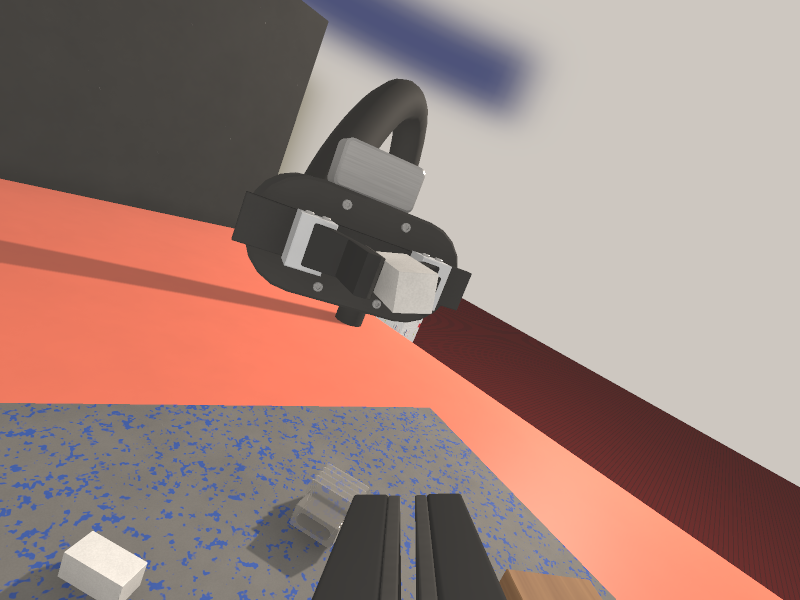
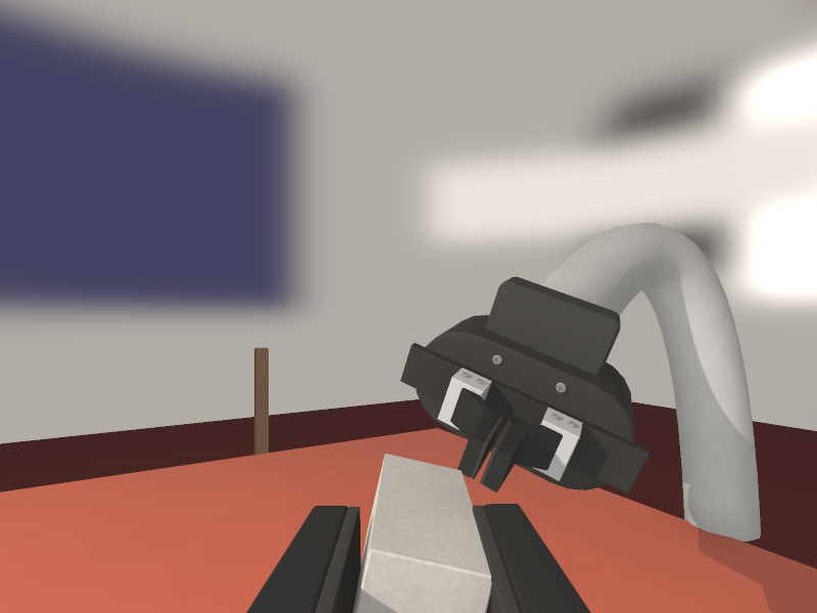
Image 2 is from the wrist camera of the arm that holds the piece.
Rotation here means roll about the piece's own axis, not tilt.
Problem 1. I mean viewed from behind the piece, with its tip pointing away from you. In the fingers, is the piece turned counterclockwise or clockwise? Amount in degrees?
Clockwise, 13.7°
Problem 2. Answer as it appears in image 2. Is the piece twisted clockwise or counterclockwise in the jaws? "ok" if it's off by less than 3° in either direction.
Clockwise
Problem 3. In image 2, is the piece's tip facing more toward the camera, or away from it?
Away
